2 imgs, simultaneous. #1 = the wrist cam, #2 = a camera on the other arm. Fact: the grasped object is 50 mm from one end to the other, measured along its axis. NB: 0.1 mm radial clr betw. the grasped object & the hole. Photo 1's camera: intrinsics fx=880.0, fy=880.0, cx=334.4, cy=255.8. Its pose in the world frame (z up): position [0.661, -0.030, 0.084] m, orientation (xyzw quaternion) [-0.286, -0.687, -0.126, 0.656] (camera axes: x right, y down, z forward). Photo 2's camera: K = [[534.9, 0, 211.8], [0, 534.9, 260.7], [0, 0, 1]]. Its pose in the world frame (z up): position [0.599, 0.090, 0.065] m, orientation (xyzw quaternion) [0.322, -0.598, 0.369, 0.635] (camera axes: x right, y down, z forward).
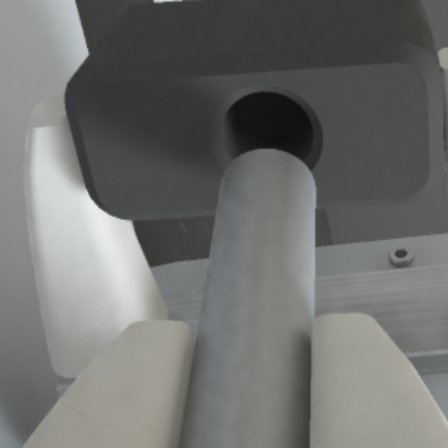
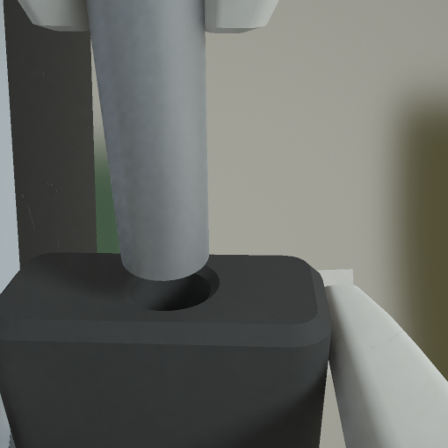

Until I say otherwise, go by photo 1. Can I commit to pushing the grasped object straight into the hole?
Not yet. Swing the grasped object's tail end 3.0° left and 6.4° to the near side, pivoting on its tip. Move the grasped object 1.5 mm left and 3.7 mm to the near side. Then push it straight in.
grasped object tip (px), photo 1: [268, 189]
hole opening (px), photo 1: [266, 139]
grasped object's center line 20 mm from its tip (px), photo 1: [259, 288]
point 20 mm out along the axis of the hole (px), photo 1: [252, 209]
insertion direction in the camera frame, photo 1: [0.02, -0.53, 0.85]
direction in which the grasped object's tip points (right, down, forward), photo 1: [-0.01, -0.63, 0.78]
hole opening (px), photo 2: [169, 282]
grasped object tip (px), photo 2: [165, 253]
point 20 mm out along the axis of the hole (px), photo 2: [160, 158]
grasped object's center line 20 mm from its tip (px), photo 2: [155, 118]
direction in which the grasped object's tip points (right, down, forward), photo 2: [0.01, 0.81, 0.59]
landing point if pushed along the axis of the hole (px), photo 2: [168, 296]
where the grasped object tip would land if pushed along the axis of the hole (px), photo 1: [272, 165]
